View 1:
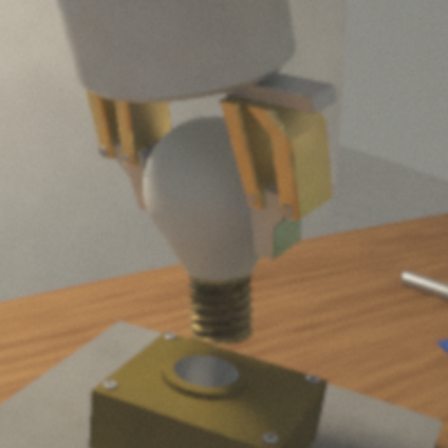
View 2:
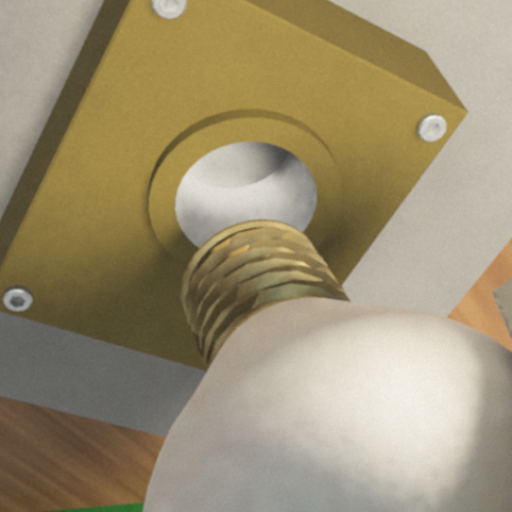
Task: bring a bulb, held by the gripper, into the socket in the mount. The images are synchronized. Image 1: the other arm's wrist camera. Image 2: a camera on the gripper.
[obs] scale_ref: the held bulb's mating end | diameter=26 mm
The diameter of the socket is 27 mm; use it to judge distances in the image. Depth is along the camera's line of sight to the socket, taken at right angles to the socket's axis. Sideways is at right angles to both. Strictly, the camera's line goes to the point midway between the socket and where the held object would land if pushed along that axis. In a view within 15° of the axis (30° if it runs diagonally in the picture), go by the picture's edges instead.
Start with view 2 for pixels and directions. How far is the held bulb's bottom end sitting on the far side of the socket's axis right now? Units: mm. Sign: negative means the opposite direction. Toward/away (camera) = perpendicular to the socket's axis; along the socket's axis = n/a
4.6

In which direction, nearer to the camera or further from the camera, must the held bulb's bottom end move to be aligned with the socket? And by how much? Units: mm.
Nearer, 4.6 mm

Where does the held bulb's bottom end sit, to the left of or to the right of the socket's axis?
Left

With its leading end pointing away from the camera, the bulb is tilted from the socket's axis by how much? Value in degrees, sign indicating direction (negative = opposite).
5

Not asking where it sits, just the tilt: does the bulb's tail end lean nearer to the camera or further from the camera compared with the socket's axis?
Nearer

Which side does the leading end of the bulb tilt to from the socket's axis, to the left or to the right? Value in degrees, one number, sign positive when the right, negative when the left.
-8
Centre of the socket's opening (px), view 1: (205, 370)
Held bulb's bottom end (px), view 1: (222, 335)
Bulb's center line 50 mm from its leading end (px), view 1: (216, 210)
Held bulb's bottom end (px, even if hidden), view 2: (251, 280)
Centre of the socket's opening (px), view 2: (247, 203)
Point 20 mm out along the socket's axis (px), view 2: (260, 269)
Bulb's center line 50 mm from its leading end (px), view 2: (350, 487)
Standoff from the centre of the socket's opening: 16.9 mm
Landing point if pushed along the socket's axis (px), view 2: (240, 224)
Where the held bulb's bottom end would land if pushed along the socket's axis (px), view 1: (217, 372)

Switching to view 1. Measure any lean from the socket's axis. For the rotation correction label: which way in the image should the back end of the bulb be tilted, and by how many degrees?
Right, 8°

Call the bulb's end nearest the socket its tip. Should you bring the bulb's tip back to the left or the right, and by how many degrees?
The left, 8°

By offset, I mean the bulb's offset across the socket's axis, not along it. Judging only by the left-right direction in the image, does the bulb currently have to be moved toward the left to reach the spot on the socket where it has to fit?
Yes

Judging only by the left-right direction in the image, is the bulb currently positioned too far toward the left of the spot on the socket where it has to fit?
No
